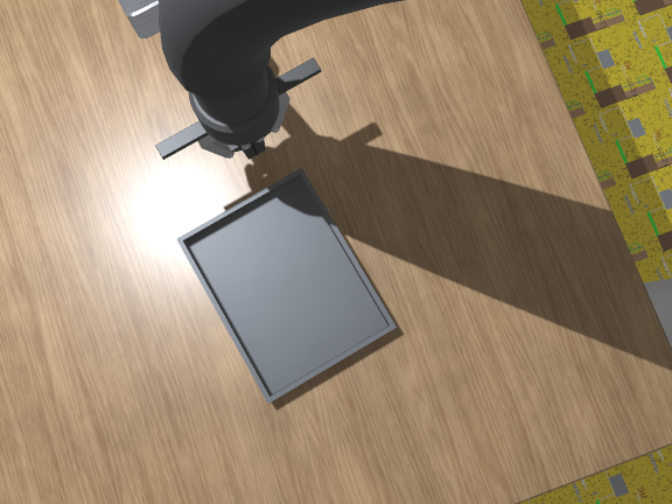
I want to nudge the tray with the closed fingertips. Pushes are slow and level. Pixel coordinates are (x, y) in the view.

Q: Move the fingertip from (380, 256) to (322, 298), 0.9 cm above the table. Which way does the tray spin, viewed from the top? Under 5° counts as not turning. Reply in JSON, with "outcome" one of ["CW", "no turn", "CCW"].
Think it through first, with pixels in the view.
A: In the view, it goes mostly left.
The center of mass is at (286, 283).
The push's line passes below the center of mass.
Pushing left, below the center of mass, turns it clockwise.
Answer: {"outcome": "CW"}
